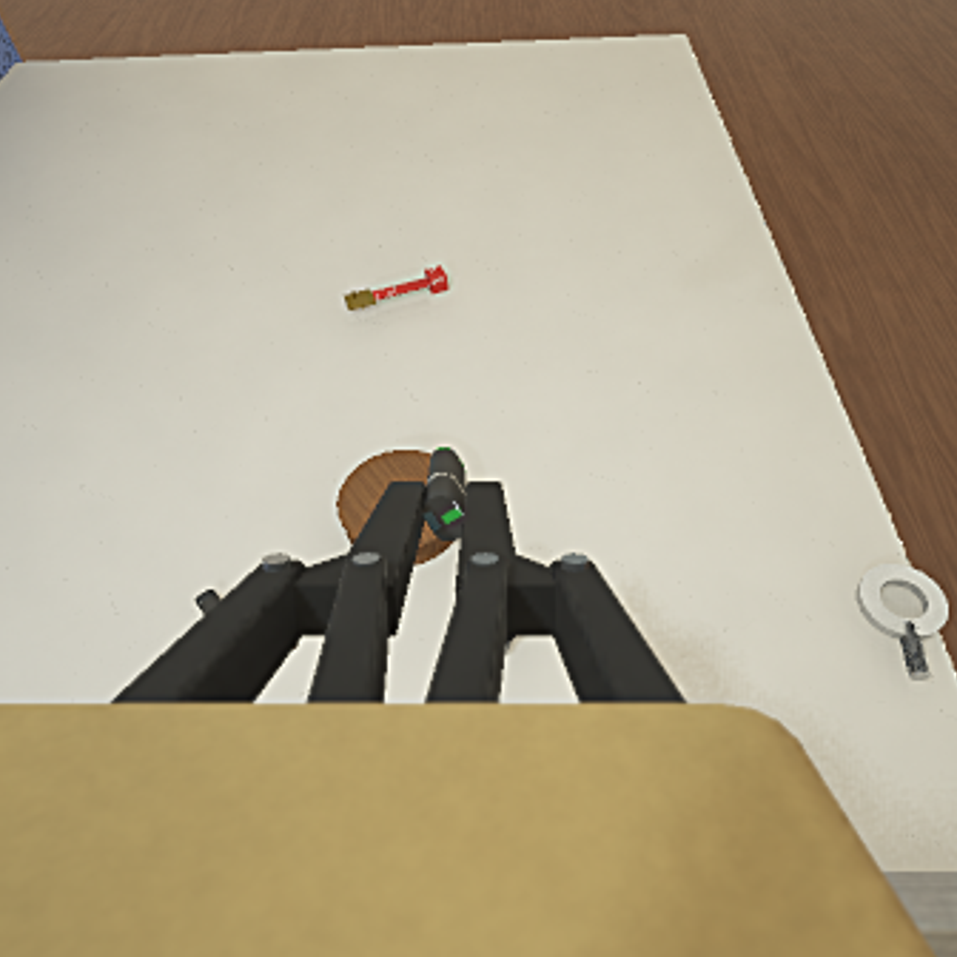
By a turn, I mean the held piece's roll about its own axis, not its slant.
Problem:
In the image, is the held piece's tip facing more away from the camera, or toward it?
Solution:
away
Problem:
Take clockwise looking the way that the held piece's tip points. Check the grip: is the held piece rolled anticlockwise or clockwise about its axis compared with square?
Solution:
anticlockwise
